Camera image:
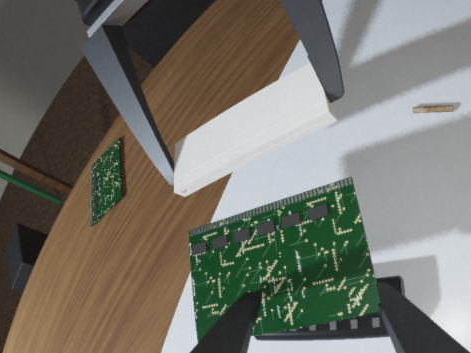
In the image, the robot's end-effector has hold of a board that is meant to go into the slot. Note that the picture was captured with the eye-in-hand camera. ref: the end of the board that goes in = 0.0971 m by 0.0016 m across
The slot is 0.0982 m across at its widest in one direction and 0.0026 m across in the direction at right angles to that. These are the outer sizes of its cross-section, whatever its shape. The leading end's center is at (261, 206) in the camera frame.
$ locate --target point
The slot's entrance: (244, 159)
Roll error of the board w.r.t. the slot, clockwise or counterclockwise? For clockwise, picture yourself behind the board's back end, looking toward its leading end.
Clockwise
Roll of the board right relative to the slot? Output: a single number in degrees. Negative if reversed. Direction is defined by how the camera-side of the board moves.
8
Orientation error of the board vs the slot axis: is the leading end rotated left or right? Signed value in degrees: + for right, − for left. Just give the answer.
0
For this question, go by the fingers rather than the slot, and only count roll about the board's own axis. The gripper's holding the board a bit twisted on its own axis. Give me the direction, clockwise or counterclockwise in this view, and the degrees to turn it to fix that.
Clockwise, 20°
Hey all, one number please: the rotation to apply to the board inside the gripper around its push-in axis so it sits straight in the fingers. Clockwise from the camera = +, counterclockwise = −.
20°
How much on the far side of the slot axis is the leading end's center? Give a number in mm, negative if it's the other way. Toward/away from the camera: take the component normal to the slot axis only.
8.7
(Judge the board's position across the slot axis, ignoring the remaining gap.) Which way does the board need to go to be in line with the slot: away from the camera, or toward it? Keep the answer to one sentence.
It needs to go toward the camera.
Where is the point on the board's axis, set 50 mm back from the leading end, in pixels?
(274, 303)
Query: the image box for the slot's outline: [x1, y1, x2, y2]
[182, 119, 325, 192]
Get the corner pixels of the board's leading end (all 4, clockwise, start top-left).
(191, 229), (346, 177), (347, 179), (193, 230)
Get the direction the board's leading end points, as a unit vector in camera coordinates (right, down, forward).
[-0.17, -0.91, 0.38]
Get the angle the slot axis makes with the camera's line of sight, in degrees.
58°
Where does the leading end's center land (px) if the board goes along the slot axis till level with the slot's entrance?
(257, 166)
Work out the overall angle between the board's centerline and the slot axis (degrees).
0°
